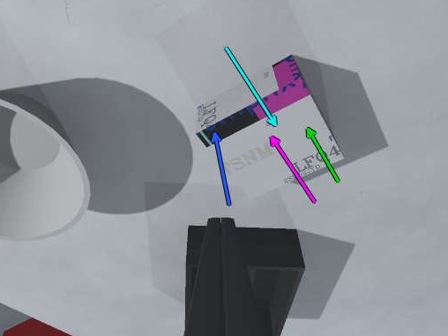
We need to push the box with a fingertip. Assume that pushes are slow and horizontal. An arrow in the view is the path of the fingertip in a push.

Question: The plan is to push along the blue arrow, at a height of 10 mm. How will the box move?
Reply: It slides, and turns clockwise by about 15° (seen from above).

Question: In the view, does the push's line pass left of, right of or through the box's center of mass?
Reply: Left of it

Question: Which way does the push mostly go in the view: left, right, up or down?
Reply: up

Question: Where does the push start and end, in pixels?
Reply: From [229, 204] to [214, 133]
